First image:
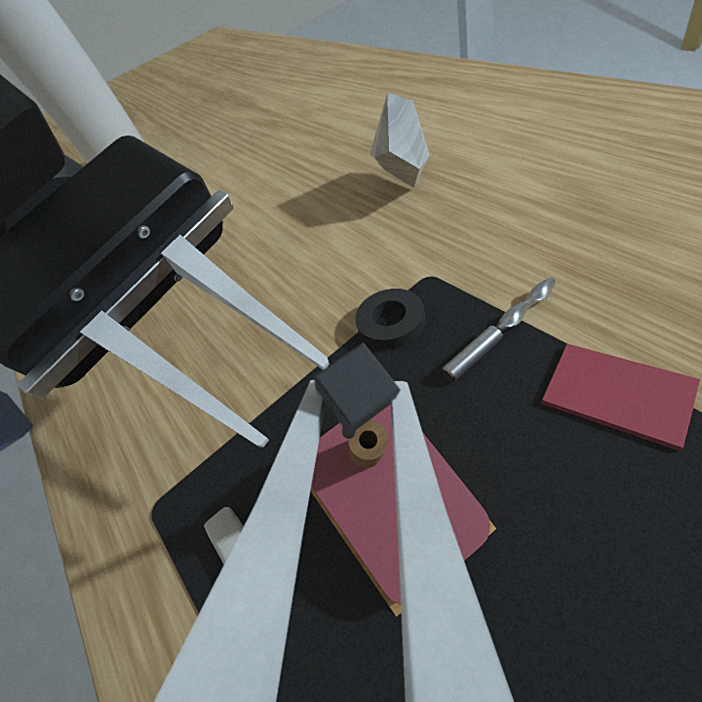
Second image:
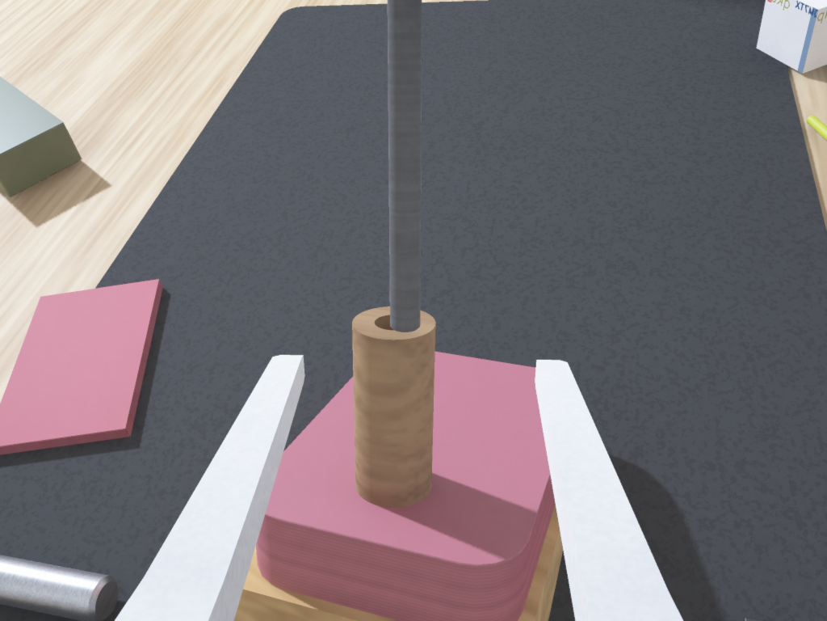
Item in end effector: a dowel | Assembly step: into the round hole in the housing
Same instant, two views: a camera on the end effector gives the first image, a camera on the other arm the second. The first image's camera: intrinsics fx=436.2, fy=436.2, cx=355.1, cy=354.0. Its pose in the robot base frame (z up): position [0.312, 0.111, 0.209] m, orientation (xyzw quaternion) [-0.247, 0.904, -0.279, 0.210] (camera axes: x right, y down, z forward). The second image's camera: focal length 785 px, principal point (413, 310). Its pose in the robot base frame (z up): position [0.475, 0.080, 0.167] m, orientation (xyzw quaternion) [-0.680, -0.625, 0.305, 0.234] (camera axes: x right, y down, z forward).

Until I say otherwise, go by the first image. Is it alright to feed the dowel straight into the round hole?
Not yet. Tilt the dowel's tail end 2° to the left, pivoting on its tip. Shift the dowel 7 mm to the right and 2 mm toward the bottom of the picture. Then slide it straight in.
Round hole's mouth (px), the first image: (368, 439)
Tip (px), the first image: (348, 432)
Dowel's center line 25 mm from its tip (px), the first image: (350, 419)
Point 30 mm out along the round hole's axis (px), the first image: (371, 424)
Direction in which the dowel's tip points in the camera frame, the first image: [-0.04, 0.32, 0.95]
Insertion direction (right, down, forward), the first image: [0.00, 0.33, 0.94]
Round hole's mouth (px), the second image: (393, 322)
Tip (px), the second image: (405, 327)
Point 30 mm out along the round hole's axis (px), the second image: (394, 148)
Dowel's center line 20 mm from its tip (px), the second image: (404, 207)
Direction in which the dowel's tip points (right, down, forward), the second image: [0.00, 0.94, 0.35]
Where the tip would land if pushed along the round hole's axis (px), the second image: (405, 339)
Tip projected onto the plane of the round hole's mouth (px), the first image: (348, 433)
